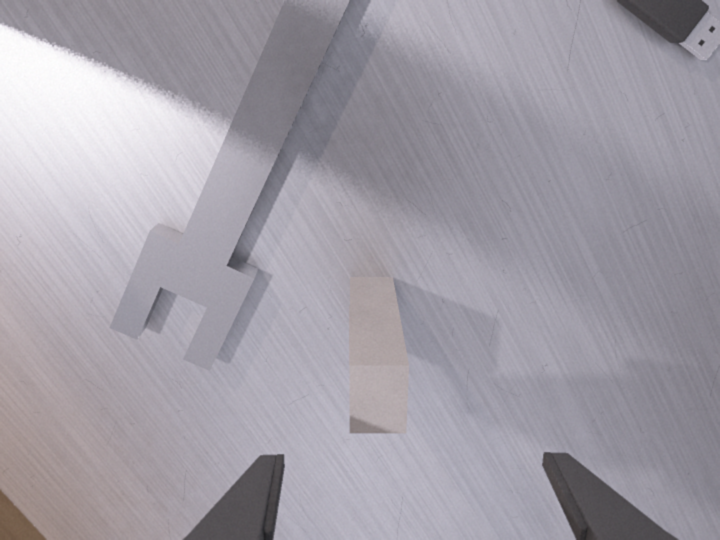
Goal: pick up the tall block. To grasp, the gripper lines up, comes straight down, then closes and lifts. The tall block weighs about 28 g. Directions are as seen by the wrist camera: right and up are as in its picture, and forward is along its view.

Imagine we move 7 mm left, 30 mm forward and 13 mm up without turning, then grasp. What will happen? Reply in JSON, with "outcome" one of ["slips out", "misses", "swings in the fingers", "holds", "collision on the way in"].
{"outcome": "holds"}

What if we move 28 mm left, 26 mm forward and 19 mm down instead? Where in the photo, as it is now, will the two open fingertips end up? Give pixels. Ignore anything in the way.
[199, 496] and [422, 494]

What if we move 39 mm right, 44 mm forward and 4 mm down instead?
[420, 430] and [622, 429]

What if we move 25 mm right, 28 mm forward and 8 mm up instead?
[379, 404] and [598, 403]

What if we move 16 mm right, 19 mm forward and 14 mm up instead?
[348, 392] and [578, 391]

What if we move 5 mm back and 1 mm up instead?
[282, 463] and [548, 461]

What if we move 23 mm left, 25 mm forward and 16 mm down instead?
[217, 486] and [440, 485]

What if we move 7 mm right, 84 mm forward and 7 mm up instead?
[327, 375] and [497, 374]
